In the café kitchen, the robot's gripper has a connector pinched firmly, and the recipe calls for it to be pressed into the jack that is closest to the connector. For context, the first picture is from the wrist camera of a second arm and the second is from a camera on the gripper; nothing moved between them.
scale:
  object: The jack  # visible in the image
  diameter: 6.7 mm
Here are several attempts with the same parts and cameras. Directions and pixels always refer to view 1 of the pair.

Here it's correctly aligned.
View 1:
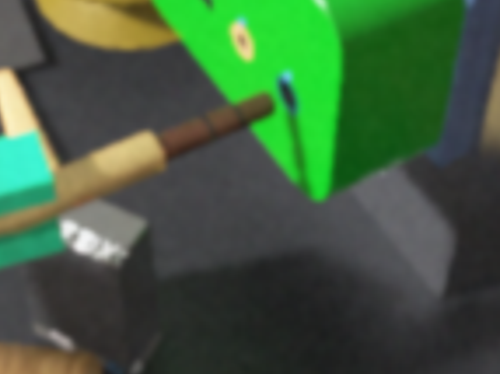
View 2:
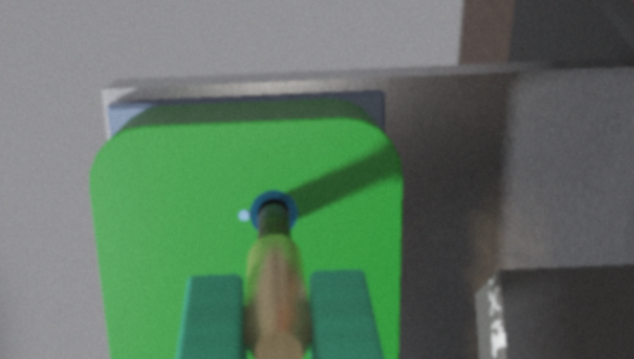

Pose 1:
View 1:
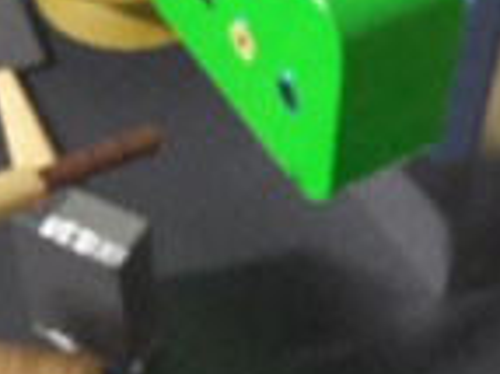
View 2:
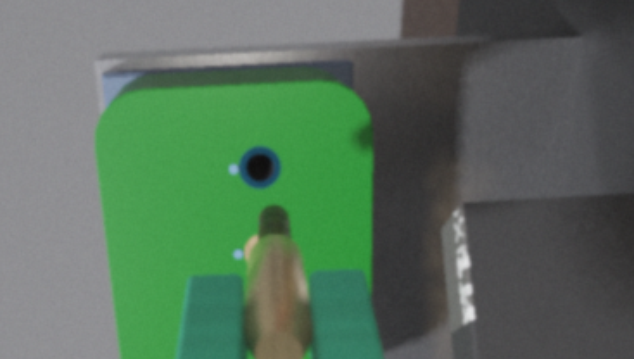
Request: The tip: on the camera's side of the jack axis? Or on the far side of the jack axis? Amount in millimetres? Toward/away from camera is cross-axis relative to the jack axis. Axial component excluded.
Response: 3.3 mm to the far side
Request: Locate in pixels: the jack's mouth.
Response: [287, 95]
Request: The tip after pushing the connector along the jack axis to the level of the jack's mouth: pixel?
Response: [277, 86]
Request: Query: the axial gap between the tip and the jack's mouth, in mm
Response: 31.3

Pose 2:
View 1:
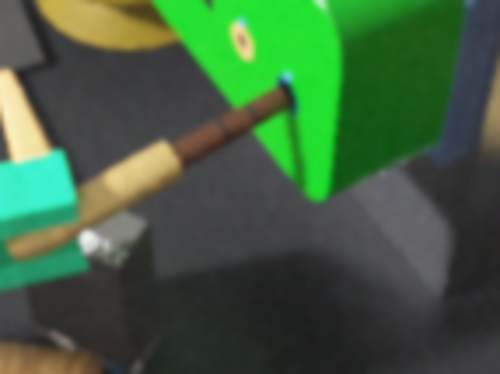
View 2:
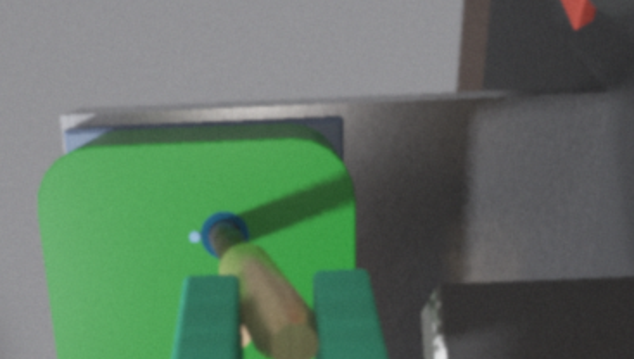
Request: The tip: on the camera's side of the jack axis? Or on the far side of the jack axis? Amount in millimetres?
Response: 0.1 mm to the camera's side
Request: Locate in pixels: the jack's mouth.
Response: [287, 95]
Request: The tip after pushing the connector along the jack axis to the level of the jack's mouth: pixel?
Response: [287, 94]
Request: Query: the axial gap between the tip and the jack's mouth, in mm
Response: 0.5

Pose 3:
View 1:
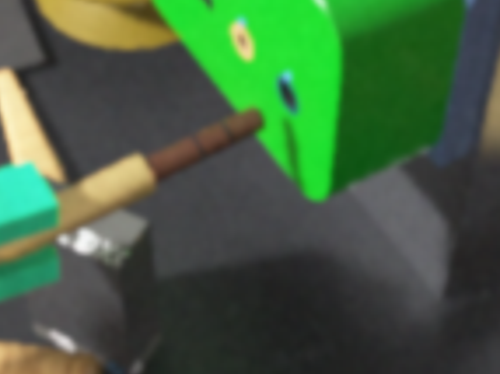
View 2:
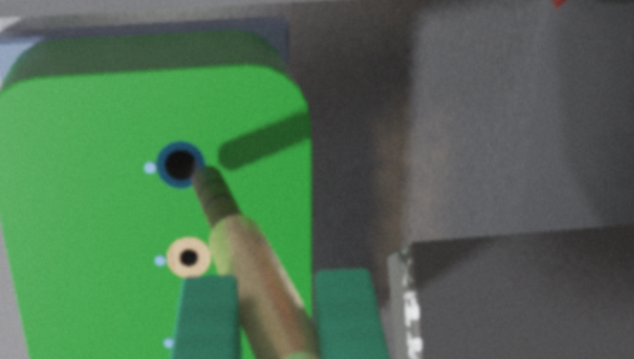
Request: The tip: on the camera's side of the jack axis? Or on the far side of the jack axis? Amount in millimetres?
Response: 4.4 mm to the far side
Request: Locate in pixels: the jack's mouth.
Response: [287, 95]
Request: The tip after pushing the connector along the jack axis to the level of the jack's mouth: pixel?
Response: [284, 106]
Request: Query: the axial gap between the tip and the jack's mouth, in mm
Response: 6.3
